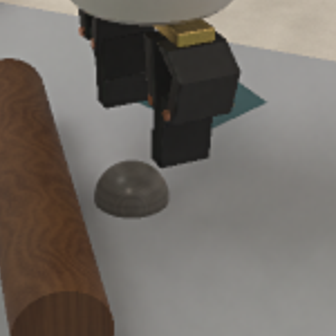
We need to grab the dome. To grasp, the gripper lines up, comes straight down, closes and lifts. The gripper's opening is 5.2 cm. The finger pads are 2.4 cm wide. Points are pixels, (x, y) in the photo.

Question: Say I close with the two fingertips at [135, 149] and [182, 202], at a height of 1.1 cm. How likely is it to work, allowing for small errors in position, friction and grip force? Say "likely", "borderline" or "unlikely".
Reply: borderline
